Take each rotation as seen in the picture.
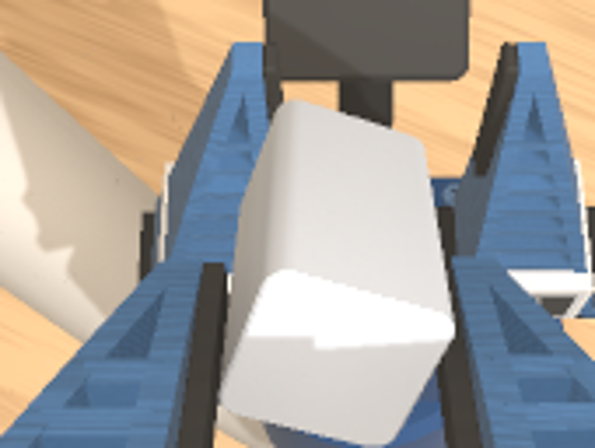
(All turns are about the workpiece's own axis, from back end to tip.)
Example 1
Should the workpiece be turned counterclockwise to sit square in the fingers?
yes
